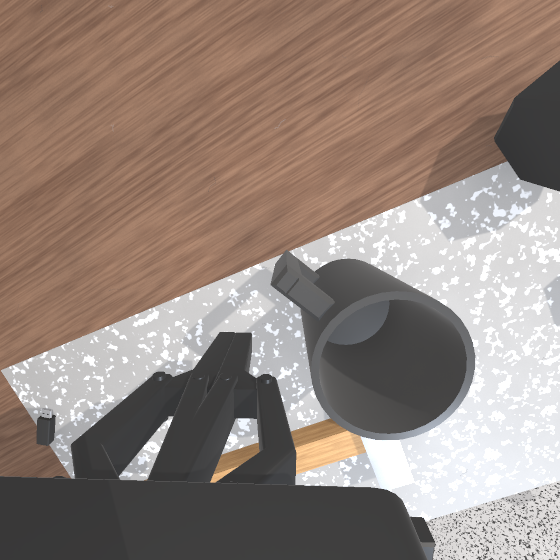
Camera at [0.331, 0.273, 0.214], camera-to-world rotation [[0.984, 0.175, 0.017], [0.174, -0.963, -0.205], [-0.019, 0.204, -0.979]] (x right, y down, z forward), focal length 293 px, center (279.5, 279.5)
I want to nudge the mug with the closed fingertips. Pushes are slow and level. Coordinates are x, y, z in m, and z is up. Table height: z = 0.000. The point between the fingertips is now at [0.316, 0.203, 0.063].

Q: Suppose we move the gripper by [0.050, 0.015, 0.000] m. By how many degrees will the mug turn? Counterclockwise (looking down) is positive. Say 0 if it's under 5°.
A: 0

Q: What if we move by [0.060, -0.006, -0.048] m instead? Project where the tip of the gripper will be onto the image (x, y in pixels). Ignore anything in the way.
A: [328, 336]

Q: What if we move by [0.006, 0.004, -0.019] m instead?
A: [250, 325]

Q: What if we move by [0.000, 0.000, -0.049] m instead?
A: [247, 314]
